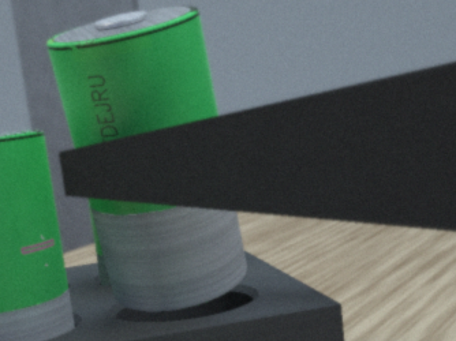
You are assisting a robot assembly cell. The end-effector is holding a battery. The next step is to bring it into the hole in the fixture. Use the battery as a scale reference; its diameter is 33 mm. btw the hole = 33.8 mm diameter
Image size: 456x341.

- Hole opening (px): [183, 301]
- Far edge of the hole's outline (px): [181, 286]
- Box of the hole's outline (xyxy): [115, 284, 252, 320]
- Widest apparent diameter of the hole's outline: 138 px
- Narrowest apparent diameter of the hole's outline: 31 px
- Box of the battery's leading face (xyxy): [114, 251, 247, 312]
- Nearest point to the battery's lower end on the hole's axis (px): [181, 280]
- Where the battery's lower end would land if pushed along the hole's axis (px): [183, 301]
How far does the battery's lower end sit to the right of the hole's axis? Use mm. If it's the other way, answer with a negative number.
-0.2
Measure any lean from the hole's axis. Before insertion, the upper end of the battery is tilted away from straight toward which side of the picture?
Left
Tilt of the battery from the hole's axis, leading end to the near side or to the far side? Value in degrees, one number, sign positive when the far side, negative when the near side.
12
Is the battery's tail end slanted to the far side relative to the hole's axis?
No
